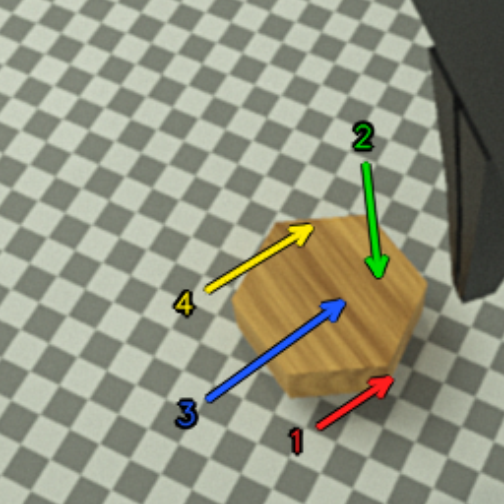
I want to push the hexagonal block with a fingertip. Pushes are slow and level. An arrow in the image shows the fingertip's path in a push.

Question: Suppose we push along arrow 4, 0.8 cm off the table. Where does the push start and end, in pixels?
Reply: From [208, 289] to [309, 228]

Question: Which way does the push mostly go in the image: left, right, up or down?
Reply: right

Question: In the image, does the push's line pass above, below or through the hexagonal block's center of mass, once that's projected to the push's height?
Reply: Above it

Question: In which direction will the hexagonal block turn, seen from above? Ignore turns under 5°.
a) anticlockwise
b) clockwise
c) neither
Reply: b
